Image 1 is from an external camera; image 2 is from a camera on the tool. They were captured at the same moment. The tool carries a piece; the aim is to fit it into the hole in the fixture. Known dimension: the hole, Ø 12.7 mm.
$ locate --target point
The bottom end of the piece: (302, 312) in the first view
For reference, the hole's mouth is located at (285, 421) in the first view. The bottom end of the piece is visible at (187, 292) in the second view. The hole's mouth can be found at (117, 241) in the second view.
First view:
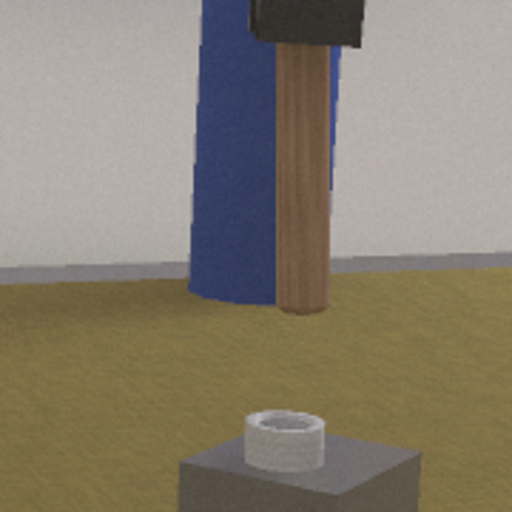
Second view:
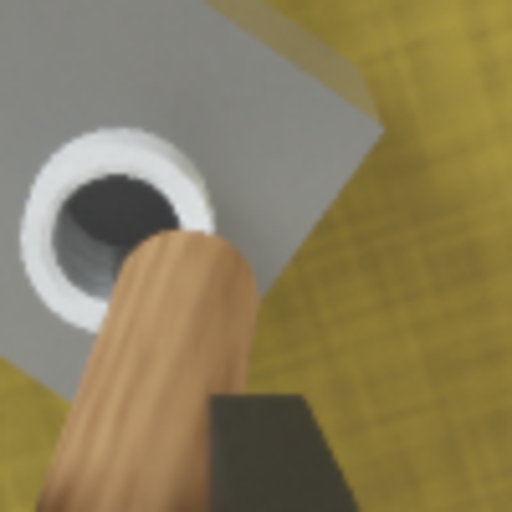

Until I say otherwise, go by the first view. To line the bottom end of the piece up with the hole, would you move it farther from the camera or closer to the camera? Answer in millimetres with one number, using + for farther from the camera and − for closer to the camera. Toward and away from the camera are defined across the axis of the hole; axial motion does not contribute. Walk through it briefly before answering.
The first view: leading end at (302, 312), hole at (285, 421)
The second view: leading end at (187, 292), hole at (117, 241)
Let g be the gap along the axis, d the offset away from the first view's camera, and s the offset to the right in the first view
s ≈ 2.5 mm
In the first view it looks 24.8 mm out along the axis: 0.97 g + 0.26 d = 24.8
In the second view it looks 6.5 mm across the axis (right is positive): -1.0 d + 0.01 s = 6.5
Solving: g = 27.3 mm, d = -6.5 mm
Answer: 6.5
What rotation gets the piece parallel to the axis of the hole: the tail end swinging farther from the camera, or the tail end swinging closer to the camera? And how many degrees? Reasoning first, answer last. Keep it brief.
If it were straight, the piece would be seen about 78° from end-on
It's seen about 82° from end-on
Its tail end leans 82 - 78 = 4° farther from the camera, so its leading end points closer to the camera
Answer: 4° closer
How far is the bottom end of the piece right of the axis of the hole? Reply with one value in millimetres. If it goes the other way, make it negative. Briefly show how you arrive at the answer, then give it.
Leading end at (302, 312), hole at (285, 421)
Gap along the axis ≈ 27.4 mm
Pushed straight in, it lands at (296, 429)
Its miss has a component of 10.9 px right
Scale that way ≈ 4.33 px/mm
Offset = 10.9 / 4.33 = 2.5 mm
Answer: 2.5
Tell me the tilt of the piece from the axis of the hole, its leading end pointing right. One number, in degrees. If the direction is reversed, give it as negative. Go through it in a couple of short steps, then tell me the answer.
Leading end at (302, 312)
50 mm back along its center line: (302, 91)
If it were straight, that would be at (315, 93)
The difference has a component of 13.1 px left
At about 4.48 px/mm, that's 13.1 / 4.48 = 2.9 mm
Its tail end leans asin(2.9 / 50) = 3° that way, so its leading end points right
Answer: 3
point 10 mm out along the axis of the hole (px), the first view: (287, 379)
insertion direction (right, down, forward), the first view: [-0.05, 0.98, 0.17]
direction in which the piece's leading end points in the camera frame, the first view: [0.01, 0.99, 0.11]
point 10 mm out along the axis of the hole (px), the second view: (114, 265)
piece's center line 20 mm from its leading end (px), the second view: (169, 365)
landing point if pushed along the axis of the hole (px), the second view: (187, 224)
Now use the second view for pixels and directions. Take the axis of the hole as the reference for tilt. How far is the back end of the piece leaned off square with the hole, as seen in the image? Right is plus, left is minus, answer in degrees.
-4°
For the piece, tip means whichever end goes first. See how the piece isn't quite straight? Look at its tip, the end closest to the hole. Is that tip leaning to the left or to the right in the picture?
Right
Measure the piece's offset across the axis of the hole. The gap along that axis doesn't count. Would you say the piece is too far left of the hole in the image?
No
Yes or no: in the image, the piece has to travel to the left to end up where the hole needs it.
Yes
